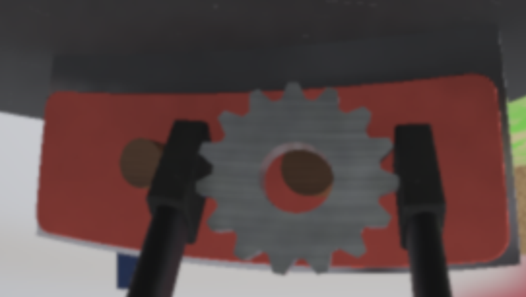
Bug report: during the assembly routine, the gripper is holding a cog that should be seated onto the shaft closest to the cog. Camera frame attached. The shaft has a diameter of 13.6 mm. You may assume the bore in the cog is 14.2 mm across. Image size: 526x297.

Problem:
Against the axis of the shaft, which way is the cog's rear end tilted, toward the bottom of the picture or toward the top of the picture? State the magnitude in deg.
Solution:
6.9 deg up
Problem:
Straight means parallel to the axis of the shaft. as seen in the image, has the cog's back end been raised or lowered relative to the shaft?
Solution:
it's been raised.
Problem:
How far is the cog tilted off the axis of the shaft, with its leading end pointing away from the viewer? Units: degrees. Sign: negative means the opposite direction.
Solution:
15.7
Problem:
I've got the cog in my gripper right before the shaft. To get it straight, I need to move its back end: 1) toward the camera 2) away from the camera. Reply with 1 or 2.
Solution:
2
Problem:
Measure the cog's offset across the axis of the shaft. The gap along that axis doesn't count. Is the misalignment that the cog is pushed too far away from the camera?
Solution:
No
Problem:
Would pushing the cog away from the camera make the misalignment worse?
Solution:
No
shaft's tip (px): (308, 167)
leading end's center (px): (299, 182)
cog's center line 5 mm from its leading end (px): (297, 179)
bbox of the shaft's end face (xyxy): [281, 139, 336, 195]
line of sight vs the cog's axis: 8.0 deg
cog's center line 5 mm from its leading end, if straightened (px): (290, 181)
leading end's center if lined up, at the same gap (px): (281, 163)
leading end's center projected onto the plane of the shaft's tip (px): (324, 184)
